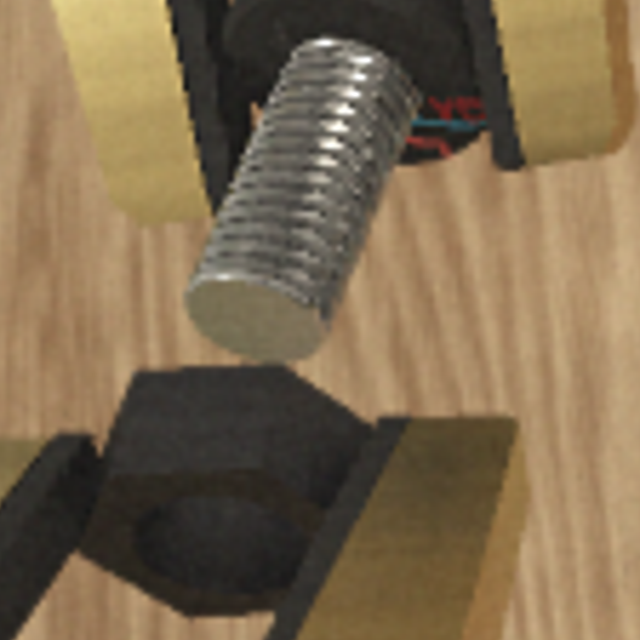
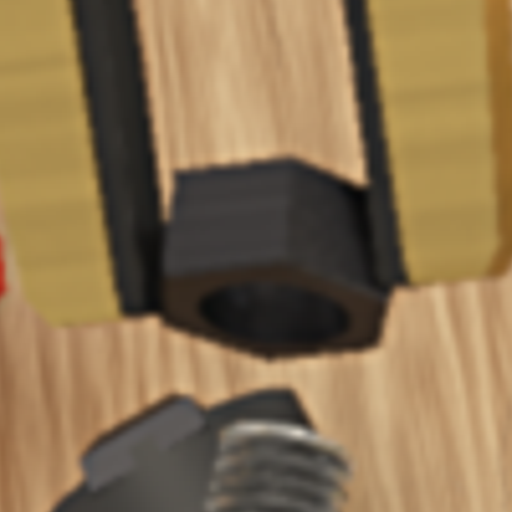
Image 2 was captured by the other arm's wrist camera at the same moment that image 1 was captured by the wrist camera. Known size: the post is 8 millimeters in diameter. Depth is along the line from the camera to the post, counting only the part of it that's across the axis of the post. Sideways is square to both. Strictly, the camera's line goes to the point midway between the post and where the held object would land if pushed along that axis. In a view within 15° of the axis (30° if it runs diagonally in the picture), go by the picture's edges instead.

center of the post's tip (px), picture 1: (253, 322)
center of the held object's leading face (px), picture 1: (246, 437)
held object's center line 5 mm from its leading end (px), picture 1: (229, 516)
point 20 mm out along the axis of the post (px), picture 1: (120, 636)
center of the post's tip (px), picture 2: (289, 446)
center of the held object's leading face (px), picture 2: (275, 315)
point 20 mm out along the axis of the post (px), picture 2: (360, 141)
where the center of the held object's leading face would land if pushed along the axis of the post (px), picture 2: (245, 439)
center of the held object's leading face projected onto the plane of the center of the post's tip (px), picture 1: (294, 318)

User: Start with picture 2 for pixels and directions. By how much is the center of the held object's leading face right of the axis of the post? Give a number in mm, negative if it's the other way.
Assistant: -2.5

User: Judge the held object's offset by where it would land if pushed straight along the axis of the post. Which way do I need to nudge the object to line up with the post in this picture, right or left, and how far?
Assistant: Right, 2.5 mm

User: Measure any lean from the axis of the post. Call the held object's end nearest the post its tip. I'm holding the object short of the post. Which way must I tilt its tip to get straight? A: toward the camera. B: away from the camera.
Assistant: B

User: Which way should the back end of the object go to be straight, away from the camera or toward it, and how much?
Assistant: Toward the camera, 5 degrees.

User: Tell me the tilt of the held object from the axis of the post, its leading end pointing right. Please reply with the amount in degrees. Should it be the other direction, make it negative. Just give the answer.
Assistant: 8

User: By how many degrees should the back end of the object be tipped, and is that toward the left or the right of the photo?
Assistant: 8°, toward the right.

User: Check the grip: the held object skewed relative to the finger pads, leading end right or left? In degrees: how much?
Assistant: 0 degrees

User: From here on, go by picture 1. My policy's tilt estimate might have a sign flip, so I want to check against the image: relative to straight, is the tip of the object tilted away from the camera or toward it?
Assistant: The tip is tilted away from the camera.
